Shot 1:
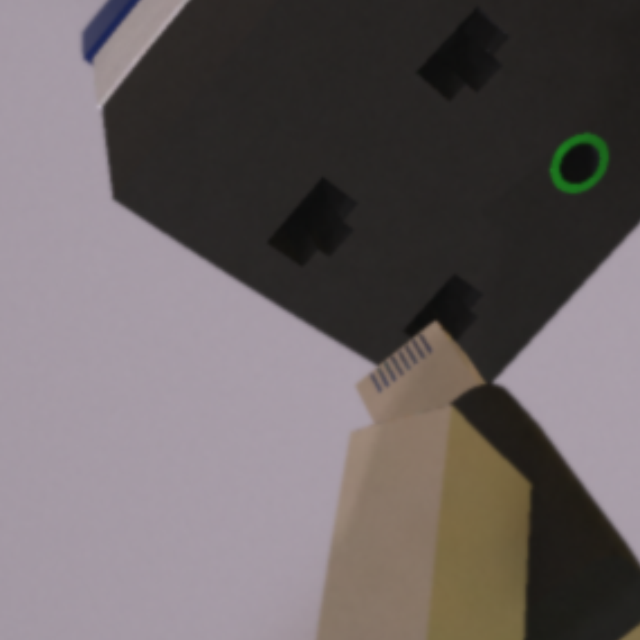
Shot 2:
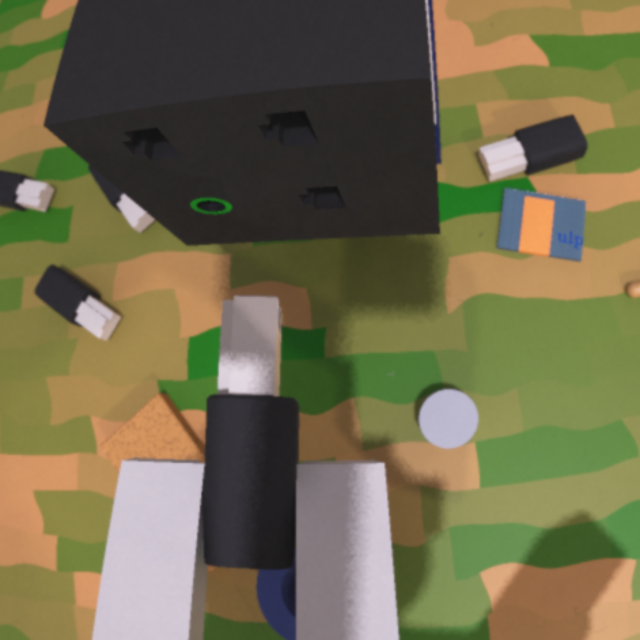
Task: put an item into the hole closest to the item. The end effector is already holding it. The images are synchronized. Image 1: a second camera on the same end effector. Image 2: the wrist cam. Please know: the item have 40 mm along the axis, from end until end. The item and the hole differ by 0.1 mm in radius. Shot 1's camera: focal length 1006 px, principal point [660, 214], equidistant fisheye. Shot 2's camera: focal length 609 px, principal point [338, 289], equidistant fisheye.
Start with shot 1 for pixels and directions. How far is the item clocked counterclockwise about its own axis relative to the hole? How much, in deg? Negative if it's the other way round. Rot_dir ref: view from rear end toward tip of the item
-12
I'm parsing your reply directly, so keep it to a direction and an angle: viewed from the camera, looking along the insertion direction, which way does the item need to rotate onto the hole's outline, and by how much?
counterclockwise 12°
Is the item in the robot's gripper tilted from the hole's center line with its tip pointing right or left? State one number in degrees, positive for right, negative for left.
0
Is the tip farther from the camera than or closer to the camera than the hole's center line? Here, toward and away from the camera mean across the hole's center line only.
farther
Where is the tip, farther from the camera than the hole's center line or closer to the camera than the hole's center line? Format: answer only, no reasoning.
farther
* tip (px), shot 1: [410, 368]
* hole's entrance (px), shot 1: [312, 223]
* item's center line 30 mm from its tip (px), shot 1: [523, 553]
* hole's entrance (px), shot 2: [293, 129]
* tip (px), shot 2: [259, 304]
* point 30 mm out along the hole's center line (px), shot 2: [285, 298]
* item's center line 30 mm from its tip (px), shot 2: [252, 497]
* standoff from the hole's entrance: 31 mm
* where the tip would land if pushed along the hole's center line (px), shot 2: [269, 132]
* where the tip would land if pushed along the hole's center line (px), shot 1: [336, 237]
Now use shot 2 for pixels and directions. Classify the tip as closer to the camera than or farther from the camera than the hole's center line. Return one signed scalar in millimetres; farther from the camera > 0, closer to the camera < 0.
1
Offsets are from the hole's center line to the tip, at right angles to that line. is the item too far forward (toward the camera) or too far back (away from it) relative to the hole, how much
too far back, 1 mm
